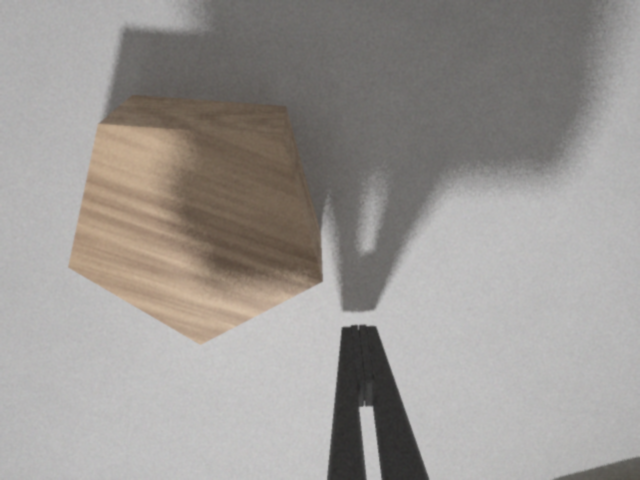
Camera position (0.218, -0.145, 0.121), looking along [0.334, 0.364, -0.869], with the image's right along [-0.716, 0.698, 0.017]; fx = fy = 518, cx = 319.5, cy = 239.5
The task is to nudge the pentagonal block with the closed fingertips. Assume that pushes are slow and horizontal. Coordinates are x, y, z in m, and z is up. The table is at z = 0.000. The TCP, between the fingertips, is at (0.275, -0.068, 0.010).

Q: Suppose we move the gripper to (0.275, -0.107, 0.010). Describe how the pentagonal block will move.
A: It slides along with almost no turn.
